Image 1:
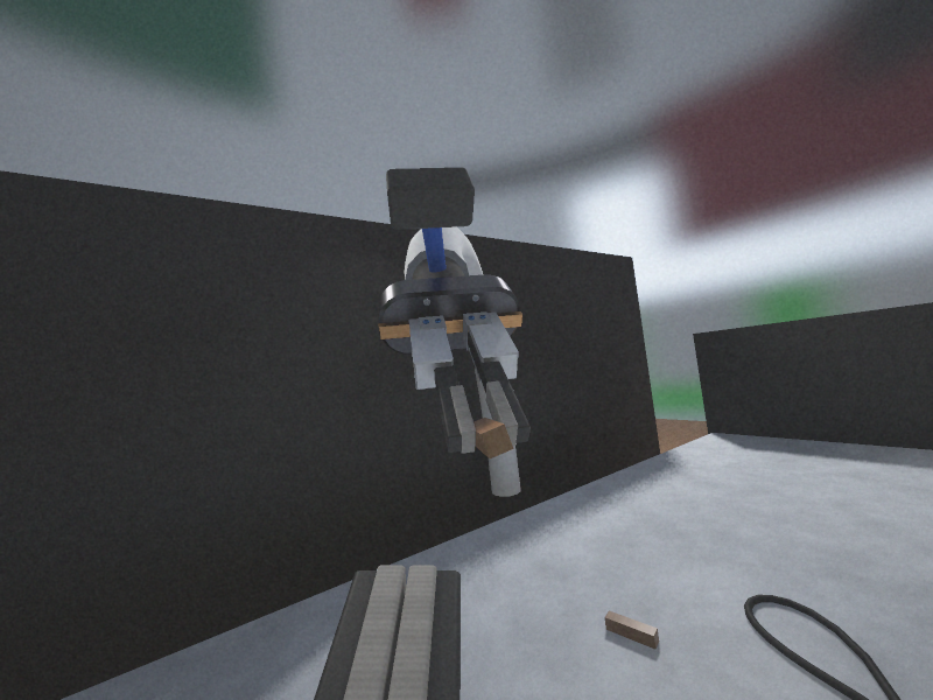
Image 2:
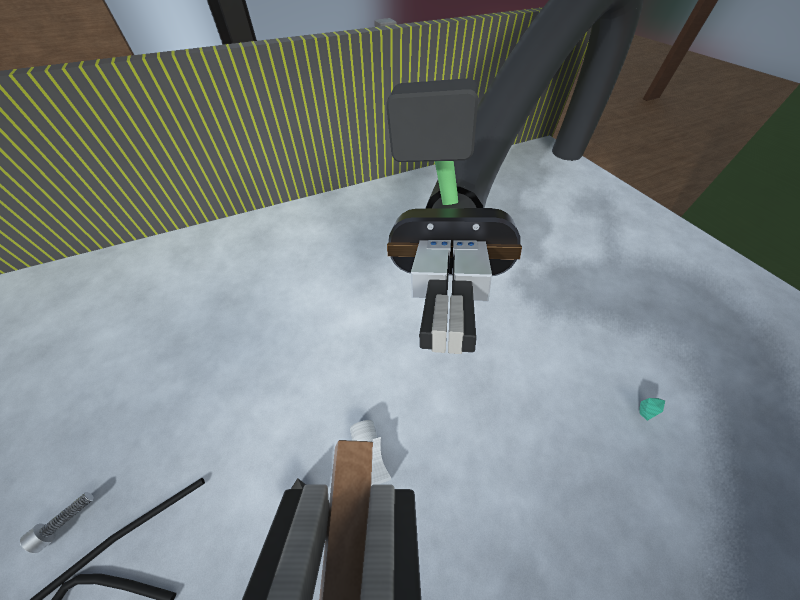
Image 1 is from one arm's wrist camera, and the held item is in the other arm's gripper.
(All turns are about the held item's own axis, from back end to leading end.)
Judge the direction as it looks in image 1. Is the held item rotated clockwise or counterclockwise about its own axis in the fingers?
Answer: Counterclockwise
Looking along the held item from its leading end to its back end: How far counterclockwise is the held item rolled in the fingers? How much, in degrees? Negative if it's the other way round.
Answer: 14
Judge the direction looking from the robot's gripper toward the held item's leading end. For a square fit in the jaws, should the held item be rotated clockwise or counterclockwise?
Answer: Counterclockwise
